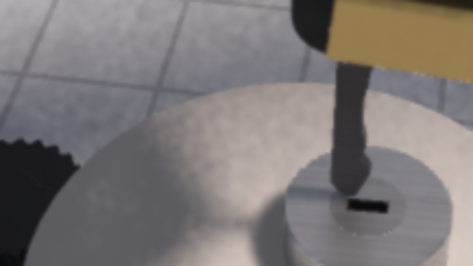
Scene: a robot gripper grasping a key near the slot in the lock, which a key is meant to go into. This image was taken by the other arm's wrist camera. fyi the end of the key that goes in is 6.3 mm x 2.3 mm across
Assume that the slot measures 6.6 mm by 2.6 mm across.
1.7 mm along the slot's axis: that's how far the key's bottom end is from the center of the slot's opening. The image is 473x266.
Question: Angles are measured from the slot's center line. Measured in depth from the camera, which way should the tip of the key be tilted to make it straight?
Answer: Toward the camera
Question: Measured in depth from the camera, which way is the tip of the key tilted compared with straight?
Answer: Away from the camera
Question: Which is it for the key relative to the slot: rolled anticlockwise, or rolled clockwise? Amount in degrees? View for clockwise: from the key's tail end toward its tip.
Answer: 0°
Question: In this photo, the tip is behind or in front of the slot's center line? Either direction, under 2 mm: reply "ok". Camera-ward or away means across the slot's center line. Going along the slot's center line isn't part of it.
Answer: ok
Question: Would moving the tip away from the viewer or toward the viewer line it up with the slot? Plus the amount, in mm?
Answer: Toward, 1.6 mm
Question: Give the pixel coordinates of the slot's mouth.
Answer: (367, 206)
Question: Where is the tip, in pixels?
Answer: (349, 190)
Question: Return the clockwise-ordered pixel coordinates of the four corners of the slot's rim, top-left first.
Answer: (348, 198), (389, 201), (388, 214), (346, 210)
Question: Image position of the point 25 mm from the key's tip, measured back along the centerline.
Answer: (358, 82)
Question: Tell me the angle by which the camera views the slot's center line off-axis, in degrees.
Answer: 40°
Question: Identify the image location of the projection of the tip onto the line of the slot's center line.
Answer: (368, 199)
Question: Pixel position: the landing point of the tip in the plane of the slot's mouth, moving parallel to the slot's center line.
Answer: (349, 197)
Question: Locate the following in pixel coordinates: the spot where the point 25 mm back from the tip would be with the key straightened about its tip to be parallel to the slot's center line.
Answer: (355, 75)
